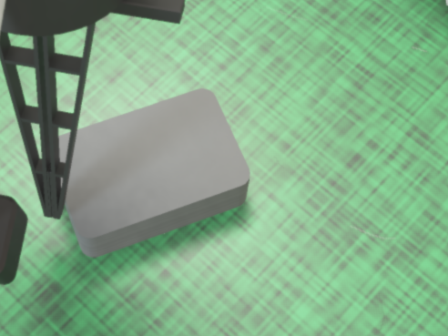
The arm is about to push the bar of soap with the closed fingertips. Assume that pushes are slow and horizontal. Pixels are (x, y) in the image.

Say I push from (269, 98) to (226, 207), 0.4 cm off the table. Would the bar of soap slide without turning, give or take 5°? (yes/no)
no

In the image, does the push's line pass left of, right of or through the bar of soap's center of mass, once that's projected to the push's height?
Right of it
